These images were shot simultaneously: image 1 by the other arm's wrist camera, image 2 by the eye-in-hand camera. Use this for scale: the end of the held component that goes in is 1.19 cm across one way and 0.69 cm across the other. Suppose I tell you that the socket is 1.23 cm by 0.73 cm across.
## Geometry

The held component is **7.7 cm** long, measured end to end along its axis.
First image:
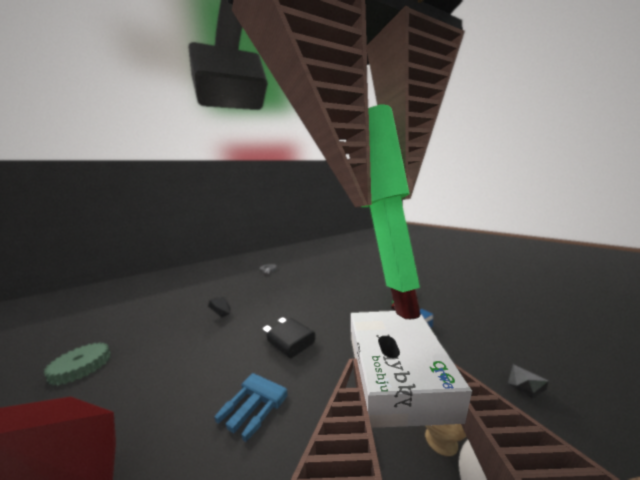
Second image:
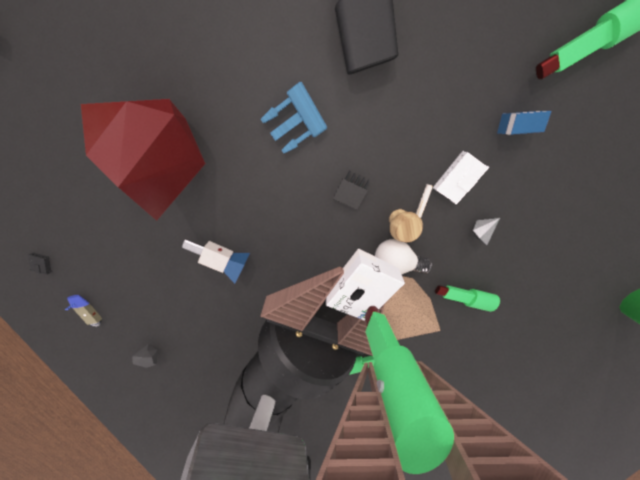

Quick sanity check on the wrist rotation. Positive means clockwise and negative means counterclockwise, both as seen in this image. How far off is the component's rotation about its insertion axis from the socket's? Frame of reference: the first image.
-11°
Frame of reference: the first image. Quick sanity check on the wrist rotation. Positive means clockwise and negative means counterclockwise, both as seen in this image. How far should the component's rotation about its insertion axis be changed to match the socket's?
11°
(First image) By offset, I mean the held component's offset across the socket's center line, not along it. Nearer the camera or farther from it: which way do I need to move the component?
Nearer the camera.
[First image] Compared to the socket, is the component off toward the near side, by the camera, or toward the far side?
Toward the far side, 4.0 mm.
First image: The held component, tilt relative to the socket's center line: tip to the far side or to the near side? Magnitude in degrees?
near side, 14 degrees
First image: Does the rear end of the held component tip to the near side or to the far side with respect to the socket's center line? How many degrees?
far side, 14 degrees
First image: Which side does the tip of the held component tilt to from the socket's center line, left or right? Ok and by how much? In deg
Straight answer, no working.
right, 15 degrees
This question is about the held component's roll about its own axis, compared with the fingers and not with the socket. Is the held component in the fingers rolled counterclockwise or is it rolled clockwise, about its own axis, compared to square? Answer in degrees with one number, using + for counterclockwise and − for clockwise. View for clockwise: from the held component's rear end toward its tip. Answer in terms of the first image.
-19
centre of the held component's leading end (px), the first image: (407, 314)
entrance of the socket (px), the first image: (388, 346)
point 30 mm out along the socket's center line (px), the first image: (391, 280)
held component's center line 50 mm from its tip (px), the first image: (381, 189)
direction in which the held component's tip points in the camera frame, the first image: [0.21, 0.98, 0.00]
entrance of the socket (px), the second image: (357, 294)
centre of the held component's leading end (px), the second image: (371, 313)
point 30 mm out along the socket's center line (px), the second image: (363, 334)
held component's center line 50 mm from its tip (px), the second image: (396, 376)
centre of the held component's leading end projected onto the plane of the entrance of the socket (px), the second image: (367, 297)
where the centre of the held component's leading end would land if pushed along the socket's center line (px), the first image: (405, 342)
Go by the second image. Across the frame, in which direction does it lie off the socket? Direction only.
right
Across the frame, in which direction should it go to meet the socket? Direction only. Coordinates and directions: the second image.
left
